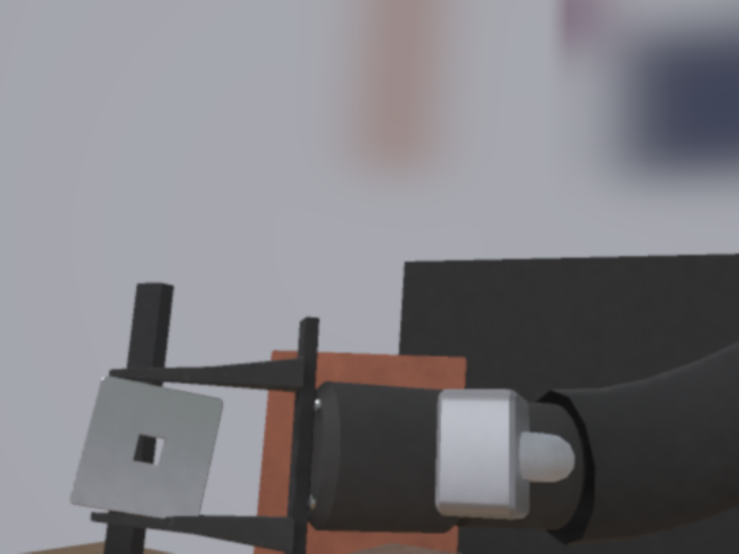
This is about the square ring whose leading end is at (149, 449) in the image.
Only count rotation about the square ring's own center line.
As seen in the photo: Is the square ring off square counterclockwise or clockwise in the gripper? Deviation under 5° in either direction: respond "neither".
clockwise
